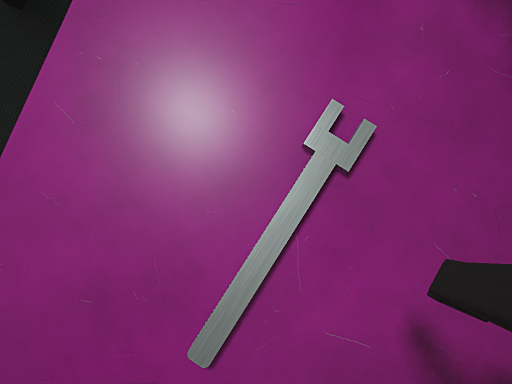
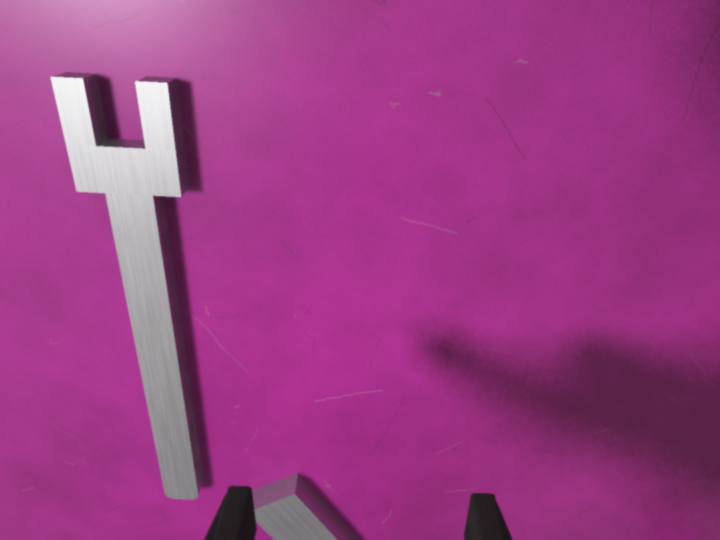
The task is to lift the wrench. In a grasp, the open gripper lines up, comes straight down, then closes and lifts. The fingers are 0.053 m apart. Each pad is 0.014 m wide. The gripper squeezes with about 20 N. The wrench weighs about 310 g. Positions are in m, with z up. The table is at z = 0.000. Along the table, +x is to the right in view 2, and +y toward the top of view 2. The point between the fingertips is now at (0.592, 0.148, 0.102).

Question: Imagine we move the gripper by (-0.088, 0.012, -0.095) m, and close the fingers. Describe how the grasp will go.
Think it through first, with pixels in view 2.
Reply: Open fingertips: (78, 274) and (210, 277)
Their height above the table: 0.007 m
Way in: clear.
The fingers overlap it by 0.003 m from their tips.
Width at the pads: 0.017 m
Once gripped, the pads press on it head-on.
Weight: about 310 g
Center of mass: (154, 311), 0.018 m horizontally from the middle of where it's gripped
The pads can hold that.
Answer: It's held firmly, and lifts cleanly.

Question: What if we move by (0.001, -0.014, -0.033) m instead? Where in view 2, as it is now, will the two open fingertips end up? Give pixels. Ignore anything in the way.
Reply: (283, 445) and (450, 450)

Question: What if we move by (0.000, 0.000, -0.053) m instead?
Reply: (285, 369) and (442, 373)

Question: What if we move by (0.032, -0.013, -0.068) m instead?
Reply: (379, 371) and (522, 375)

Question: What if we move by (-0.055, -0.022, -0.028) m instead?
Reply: (106, 473) and (272, 478)
